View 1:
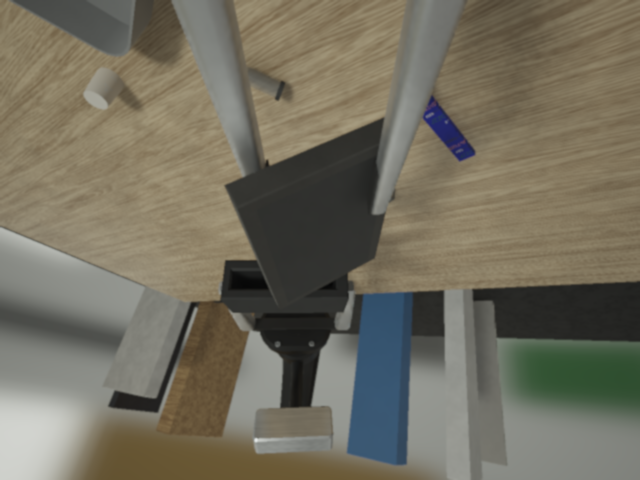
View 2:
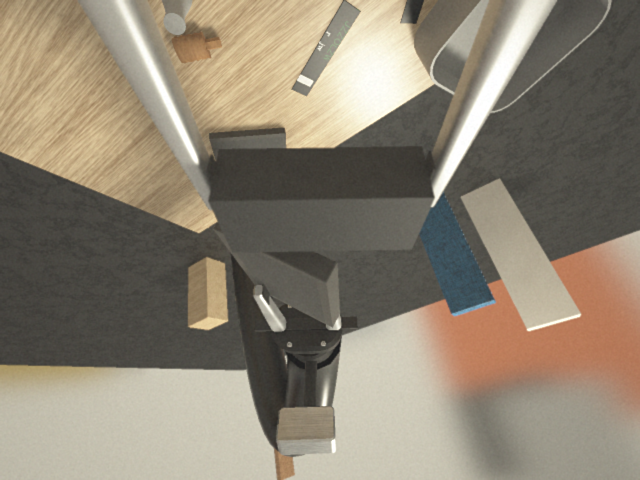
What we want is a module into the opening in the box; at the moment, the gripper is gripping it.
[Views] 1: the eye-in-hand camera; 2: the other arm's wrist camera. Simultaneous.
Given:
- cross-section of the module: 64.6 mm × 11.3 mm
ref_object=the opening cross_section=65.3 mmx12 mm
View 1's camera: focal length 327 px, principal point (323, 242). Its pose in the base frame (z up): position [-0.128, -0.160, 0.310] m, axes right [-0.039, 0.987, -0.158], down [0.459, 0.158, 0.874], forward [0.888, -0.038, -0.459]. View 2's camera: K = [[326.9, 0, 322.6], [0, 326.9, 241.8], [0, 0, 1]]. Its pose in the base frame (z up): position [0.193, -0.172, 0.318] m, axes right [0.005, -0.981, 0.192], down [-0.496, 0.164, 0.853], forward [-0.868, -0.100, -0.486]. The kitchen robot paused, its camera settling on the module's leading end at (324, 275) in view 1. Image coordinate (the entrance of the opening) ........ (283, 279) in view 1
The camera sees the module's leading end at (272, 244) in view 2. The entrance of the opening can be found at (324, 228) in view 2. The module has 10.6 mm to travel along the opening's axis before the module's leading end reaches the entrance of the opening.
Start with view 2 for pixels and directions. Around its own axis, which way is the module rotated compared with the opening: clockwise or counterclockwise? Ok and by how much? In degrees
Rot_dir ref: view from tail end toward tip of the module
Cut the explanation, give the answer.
Counterclockwise, 29 degrees
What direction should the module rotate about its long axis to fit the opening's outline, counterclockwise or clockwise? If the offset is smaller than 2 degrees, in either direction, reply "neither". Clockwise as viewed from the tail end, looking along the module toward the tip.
Clockwise
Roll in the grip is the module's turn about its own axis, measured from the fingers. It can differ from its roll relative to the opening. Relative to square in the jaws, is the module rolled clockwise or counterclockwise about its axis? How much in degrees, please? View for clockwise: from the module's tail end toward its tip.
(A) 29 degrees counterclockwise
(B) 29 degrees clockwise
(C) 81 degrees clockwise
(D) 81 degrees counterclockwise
A
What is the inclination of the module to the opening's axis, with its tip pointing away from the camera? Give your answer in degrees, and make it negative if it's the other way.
-5
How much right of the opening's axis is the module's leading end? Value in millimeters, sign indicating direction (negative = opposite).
-25
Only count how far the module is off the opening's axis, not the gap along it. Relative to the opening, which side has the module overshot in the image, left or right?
Left
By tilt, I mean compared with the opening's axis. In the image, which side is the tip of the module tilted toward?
Left
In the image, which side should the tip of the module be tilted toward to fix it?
Right
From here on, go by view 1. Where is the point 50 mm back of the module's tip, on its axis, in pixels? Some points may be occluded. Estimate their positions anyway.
(322, 231)
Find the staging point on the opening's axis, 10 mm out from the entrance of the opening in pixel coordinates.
(282, 273)
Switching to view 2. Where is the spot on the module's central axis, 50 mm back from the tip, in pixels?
(288, 279)
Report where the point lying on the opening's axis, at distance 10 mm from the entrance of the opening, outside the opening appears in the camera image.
(324, 239)
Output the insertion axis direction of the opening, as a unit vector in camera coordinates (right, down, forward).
[0.00, -0.52, -0.85]
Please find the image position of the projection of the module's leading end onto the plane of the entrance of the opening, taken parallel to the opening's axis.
(269, 232)
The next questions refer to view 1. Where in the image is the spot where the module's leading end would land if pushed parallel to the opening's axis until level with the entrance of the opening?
(323, 281)
